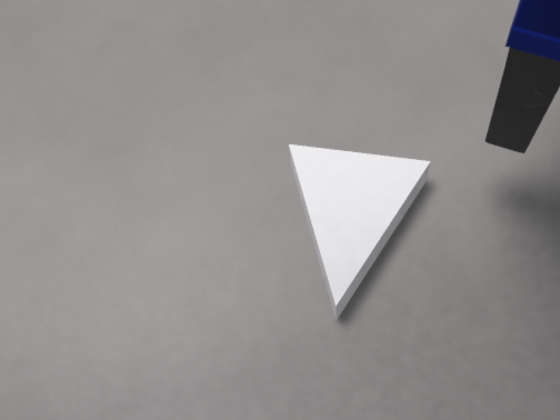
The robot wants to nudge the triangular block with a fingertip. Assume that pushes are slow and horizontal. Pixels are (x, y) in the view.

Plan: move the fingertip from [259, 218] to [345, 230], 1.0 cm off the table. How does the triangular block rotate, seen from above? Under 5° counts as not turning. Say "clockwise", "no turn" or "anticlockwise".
anticlockwise
